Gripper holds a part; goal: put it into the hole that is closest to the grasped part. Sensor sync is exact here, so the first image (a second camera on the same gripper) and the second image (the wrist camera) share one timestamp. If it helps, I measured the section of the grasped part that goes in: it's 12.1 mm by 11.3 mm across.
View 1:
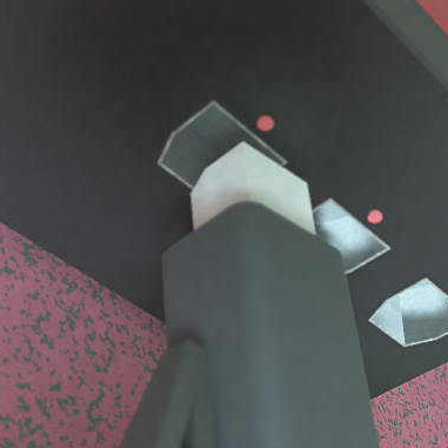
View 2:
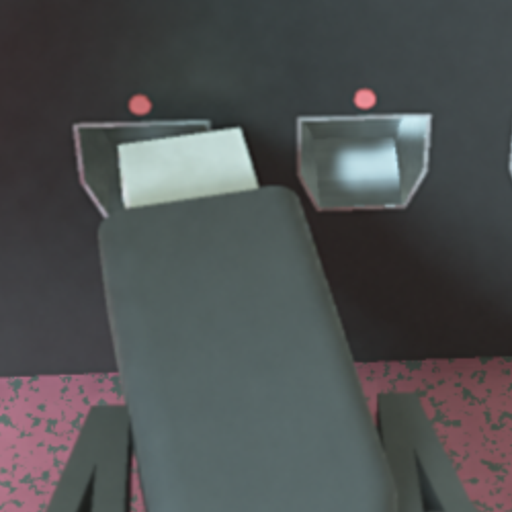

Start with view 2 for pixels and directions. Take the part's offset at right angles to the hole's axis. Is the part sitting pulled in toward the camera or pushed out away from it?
Pulled in toward the camera, 1.8 mm.

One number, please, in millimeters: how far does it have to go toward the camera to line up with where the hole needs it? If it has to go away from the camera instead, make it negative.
-1.8 mm

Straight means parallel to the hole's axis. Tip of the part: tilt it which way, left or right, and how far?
10° to the right

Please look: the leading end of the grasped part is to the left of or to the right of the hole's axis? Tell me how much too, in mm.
right, 3.6 mm

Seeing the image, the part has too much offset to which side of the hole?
The right

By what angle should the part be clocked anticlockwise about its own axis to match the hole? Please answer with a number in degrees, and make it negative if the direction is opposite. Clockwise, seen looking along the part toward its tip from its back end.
0
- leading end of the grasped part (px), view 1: [244, 183]
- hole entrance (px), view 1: [216, 158]
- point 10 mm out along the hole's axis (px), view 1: [213, 210]
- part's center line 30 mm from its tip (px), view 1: [270, 387]
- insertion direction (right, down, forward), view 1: [-0.01, -0.74, 0.67]
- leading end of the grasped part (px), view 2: [181, 178]
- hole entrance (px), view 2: [146, 170]
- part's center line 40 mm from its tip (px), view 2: [261, 486]
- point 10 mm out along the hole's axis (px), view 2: [143, 236]
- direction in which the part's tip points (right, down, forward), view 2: [-0.26, -0.65, 0.71]
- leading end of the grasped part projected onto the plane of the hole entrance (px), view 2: [182, 158]
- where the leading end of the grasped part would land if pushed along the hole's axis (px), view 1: [244, 168]
